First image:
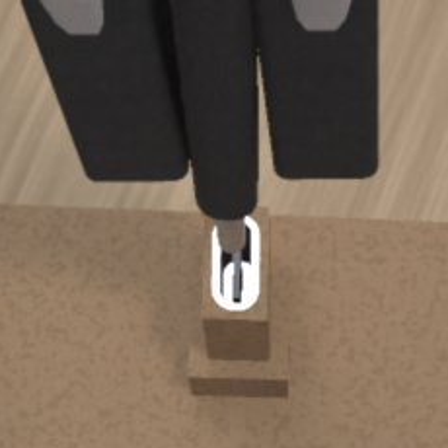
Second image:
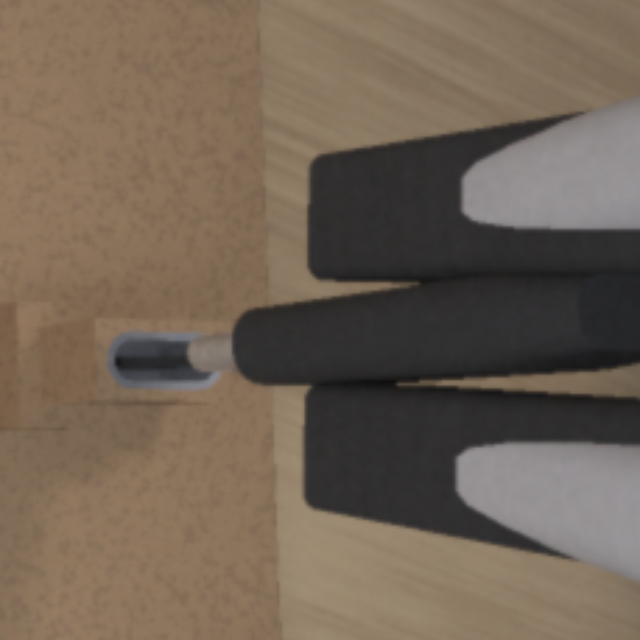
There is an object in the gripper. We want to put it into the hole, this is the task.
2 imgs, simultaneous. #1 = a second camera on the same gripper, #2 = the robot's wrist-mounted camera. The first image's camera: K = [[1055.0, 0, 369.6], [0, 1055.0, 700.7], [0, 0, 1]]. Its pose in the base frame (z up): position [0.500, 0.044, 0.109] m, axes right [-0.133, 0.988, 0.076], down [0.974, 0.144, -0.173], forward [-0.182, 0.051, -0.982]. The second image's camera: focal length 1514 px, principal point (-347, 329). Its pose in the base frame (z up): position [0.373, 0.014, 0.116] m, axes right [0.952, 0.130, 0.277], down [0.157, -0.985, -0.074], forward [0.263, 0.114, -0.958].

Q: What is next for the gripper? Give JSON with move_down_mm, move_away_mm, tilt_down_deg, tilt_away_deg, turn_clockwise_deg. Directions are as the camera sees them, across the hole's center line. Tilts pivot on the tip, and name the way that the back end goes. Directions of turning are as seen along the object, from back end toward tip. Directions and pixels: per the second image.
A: {"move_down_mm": 0.0, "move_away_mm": -0.3, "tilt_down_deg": 0, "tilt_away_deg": 0, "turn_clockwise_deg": 0}
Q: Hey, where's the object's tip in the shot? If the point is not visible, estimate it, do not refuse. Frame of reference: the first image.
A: (231, 212)
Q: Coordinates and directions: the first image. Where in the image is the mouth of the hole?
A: (235, 261)
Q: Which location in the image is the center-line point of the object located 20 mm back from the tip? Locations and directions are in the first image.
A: (218, 35)
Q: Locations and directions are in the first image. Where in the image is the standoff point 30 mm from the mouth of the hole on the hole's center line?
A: (214, 8)
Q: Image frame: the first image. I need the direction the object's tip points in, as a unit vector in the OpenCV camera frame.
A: [-0.08, 0.17, 0.98]
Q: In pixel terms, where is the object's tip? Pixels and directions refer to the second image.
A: (235, 354)
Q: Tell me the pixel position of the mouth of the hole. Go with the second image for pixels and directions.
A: (165, 360)
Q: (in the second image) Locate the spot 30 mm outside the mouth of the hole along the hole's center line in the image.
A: (478, 332)
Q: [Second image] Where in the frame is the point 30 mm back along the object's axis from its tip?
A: (604, 317)
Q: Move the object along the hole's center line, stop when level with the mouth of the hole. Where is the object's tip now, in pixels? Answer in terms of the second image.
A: (168, 360)
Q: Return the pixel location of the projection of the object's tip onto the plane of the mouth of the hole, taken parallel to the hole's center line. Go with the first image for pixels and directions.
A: (236, 264)
